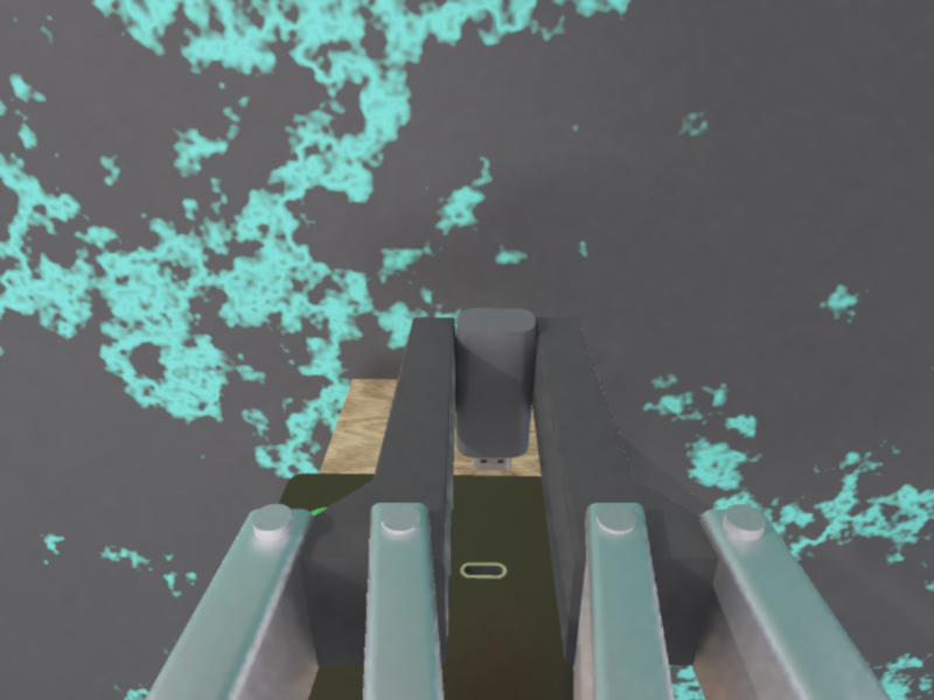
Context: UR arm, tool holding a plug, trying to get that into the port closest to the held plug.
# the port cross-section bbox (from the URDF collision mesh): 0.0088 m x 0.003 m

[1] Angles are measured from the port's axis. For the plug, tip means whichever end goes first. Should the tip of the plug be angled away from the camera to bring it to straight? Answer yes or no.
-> no

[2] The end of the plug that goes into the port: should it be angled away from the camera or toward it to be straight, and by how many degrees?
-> Toward the camera, 13.0°

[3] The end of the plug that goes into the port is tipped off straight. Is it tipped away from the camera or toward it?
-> away

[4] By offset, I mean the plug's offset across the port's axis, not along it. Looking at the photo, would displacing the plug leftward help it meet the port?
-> Yes

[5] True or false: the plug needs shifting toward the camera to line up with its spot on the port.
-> True

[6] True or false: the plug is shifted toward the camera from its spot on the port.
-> False

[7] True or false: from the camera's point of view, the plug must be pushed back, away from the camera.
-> False
